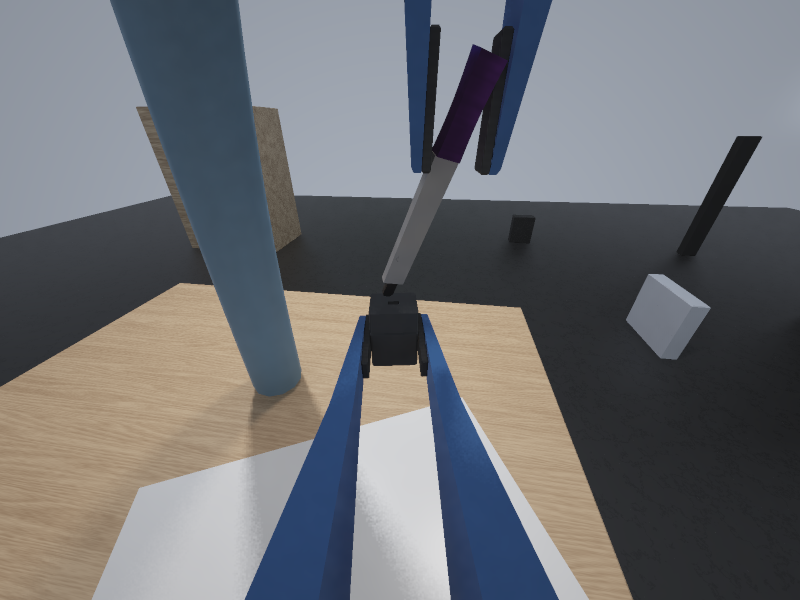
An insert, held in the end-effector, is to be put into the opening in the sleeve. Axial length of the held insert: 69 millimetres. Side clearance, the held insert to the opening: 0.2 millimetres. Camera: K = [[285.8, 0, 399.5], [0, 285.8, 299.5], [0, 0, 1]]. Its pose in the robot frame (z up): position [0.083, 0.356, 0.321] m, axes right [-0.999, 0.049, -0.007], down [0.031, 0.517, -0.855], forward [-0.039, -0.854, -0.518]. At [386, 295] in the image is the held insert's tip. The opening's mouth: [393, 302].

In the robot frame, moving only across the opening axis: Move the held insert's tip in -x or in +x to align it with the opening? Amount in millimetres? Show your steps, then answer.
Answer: Move right ≈ 2.4 mm, along [-1.00, 0.00, 0.00]
Move away from the camera ≈ 0.7 mm, along [0.00, -1.00, -0.03]
x: 2.4 × -1.0 + 0.7 × 0.0 = -2.4 mm
Answer: -x, 2.4 mm

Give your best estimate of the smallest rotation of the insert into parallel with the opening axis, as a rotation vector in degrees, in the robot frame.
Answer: [15, 19, 1]

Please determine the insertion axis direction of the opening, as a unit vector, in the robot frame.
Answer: [0.00, 0.03, -1.00]

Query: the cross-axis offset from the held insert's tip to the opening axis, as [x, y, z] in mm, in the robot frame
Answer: [-2.4, -0.7, 0.0]

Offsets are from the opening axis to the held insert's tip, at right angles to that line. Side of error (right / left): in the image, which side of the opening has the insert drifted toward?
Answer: Left

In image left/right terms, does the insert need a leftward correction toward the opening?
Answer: No

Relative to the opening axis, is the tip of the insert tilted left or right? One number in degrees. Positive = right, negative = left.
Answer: -19

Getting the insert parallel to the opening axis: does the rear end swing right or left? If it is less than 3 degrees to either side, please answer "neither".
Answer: Left

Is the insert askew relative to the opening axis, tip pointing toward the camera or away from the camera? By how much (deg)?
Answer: Away, 16 degrees

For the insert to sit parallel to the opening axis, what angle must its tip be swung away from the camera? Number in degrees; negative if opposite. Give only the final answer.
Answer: -16

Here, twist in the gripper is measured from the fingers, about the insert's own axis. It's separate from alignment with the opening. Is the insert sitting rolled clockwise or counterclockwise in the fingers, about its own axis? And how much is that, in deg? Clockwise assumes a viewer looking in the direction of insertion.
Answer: Hard to tell from this view: somewhere between 5 degrees clockwise and 37 degrees counterclockwise. A closer look or another angle would help.

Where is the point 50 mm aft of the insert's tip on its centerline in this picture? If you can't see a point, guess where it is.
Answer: [447, 151]

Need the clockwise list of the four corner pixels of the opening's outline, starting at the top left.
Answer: [387, 301], [399, 301], [399, 304], [387, 304]

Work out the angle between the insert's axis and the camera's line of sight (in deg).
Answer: 49 degrees

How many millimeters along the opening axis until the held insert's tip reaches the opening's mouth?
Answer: 3.7 mm

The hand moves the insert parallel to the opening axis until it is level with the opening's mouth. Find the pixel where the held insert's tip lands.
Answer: [386, 304]
